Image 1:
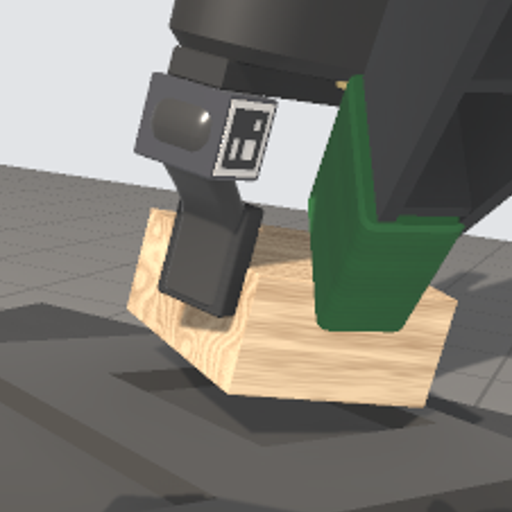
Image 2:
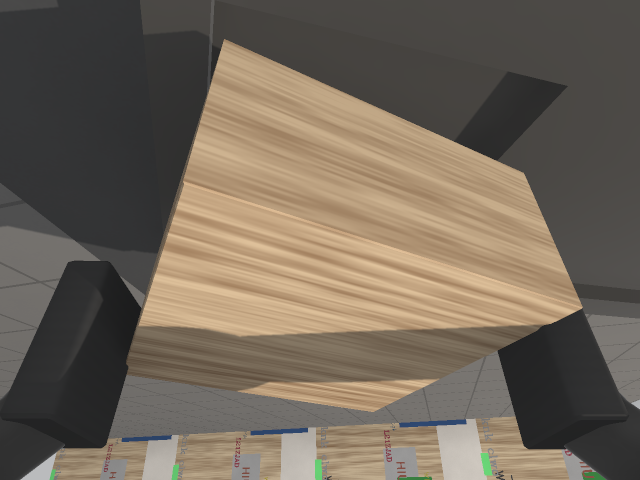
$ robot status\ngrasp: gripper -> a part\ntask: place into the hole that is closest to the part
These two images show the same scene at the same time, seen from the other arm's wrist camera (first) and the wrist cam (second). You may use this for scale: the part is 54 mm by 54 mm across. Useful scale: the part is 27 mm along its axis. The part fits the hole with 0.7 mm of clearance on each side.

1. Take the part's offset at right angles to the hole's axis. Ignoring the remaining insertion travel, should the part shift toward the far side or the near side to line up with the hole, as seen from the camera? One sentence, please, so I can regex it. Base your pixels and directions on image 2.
It should shift toward the near side.

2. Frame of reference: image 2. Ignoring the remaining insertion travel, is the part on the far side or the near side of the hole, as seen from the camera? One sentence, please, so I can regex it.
It is on the far side.

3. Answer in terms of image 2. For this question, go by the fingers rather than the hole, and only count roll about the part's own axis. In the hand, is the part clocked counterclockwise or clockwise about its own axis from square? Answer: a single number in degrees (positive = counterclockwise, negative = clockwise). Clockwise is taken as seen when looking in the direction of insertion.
-26

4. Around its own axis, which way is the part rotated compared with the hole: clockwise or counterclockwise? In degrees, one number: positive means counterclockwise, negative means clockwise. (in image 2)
-11

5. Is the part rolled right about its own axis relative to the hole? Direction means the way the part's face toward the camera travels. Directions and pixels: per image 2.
yes

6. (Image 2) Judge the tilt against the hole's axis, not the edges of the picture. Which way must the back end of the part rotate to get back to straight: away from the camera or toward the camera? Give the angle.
Away from the camera, 8°

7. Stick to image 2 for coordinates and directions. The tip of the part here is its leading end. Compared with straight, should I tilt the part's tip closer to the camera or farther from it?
Closer to the camera.

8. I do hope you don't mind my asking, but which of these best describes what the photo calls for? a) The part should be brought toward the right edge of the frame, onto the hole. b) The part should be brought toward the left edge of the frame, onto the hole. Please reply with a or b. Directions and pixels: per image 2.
a

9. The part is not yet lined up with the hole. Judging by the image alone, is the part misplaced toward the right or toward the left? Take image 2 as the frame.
Toward the left

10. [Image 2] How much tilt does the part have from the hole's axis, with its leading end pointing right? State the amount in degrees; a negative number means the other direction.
1

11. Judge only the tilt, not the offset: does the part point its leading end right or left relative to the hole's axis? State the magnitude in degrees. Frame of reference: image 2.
right, 1°
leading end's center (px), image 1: x=268, y=356
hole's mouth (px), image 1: x=269, y=397
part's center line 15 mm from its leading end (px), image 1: x=284, y=299
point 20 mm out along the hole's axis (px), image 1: x=280, y=316
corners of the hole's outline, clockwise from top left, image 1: x=108, y=373, x=274, y=360, x=437, y=423, x=262, y=447
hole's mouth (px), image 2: x=348, y=169
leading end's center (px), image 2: x=319, y=218
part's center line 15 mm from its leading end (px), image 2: x=318, y=282
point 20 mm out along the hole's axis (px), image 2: x=354, y=258
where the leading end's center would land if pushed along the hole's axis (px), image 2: x=318, y=185
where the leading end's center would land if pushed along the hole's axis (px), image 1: x=264, y=388
